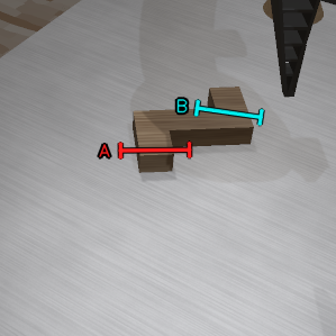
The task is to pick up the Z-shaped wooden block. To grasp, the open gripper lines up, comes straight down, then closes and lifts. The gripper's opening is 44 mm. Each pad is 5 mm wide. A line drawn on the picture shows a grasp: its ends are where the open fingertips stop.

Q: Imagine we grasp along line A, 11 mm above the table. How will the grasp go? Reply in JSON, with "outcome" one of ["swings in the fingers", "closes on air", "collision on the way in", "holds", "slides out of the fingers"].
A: {"outcome": "holds"}
